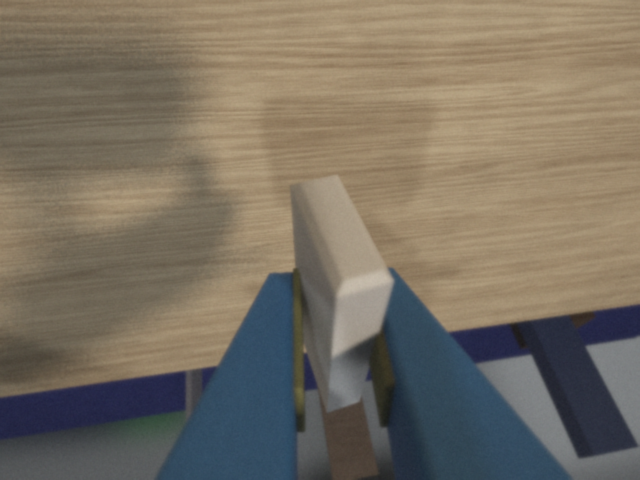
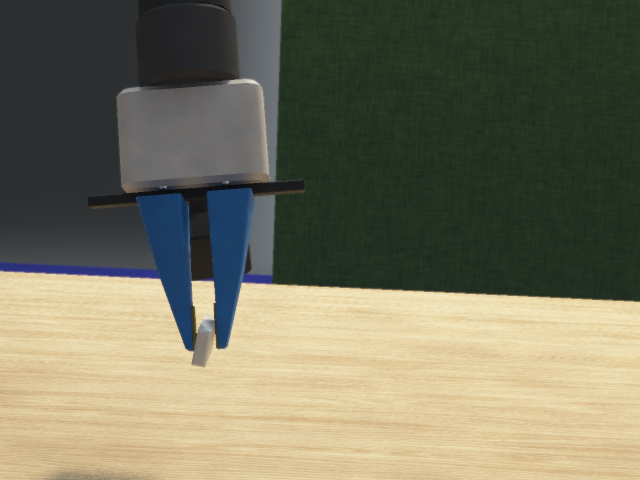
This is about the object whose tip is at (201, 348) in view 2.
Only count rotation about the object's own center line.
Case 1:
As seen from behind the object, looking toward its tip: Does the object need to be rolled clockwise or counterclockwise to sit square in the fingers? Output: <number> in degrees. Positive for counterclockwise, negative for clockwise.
-16
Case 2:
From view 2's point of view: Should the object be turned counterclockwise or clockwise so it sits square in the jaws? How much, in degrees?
Counterclockwise, 16°
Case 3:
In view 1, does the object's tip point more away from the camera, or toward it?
Away
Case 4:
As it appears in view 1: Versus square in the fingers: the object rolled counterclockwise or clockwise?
Counterclockwise
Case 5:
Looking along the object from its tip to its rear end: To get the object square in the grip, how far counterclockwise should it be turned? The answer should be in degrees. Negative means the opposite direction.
16
